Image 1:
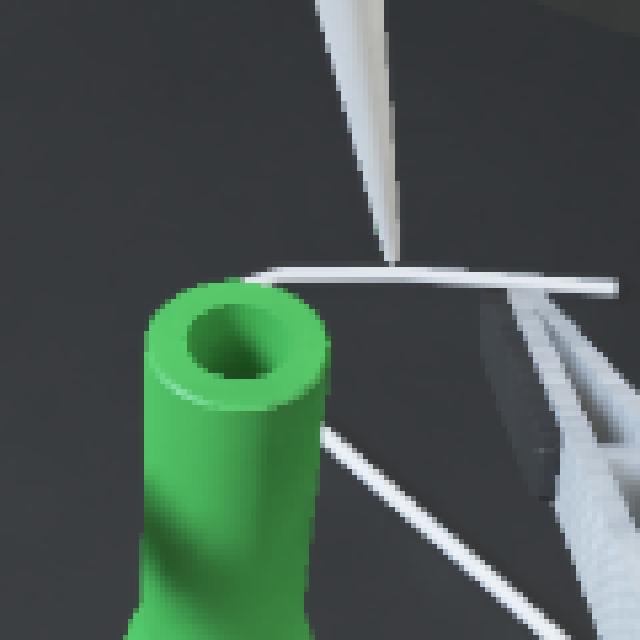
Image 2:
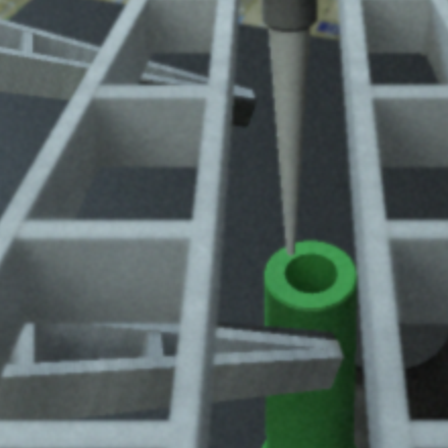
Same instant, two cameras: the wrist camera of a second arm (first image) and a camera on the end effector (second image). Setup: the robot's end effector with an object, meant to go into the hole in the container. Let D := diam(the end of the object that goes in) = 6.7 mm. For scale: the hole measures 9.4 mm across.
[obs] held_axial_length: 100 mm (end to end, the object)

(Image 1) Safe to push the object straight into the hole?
Not yet. Tilt the object's rear end 12 degrees right, pivoting on its tip. Shift the object 12.3 mm left and 4.8 mm farther from the camera. Then push it straight in.
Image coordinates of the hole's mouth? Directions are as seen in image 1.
(238, 341)
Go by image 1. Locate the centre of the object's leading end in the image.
(392, 257)
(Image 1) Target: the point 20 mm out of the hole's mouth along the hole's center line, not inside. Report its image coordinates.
(248, 165)
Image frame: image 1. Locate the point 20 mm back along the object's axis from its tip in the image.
(358, 55)
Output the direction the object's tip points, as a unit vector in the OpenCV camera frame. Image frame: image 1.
[0.21, 0.78, 0.59]
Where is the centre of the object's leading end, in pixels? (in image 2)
(290, 253)
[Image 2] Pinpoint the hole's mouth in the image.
(311, 273)
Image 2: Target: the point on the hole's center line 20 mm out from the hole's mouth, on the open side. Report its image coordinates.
(311, 177)
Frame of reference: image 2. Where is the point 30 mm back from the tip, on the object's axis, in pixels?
(290, 71)
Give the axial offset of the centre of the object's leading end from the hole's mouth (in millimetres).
15.7 mm
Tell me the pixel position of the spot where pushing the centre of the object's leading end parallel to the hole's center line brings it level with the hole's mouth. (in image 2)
(290, 331)
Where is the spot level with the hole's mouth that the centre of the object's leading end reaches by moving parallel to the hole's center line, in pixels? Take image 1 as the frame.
(375, 392)
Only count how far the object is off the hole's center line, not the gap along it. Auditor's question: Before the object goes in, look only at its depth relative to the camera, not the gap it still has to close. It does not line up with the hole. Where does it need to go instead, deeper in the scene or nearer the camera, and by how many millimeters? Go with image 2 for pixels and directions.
Deeper in the scene, 12.7 mm
